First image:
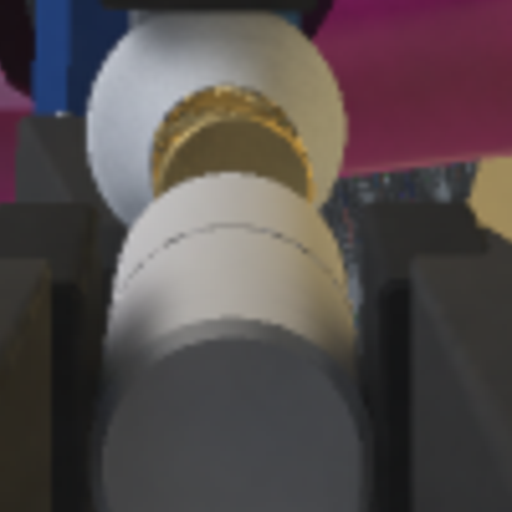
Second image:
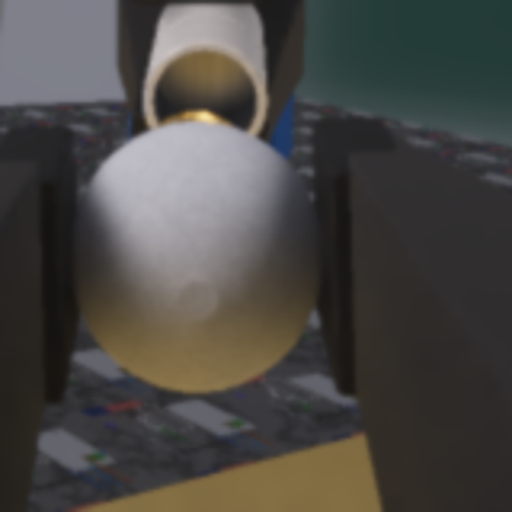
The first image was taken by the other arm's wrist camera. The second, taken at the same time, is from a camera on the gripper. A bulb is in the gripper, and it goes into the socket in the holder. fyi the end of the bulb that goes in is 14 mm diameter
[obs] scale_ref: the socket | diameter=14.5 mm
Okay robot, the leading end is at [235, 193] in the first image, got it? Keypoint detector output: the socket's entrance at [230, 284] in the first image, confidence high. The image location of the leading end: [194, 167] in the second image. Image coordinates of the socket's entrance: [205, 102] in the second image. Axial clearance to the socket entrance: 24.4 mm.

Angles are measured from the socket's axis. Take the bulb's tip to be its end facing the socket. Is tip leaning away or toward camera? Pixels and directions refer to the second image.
away

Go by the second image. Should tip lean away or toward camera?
toward

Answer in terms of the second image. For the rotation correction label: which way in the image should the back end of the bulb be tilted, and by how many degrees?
Left, 2°
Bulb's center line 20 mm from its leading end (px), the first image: [221, 148]
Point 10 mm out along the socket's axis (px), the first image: [230, 248]
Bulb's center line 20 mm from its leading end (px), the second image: [195, 221]
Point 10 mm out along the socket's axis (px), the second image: [203, 125]
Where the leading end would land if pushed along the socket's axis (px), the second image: [199, 105]
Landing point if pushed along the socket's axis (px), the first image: [237, 275]
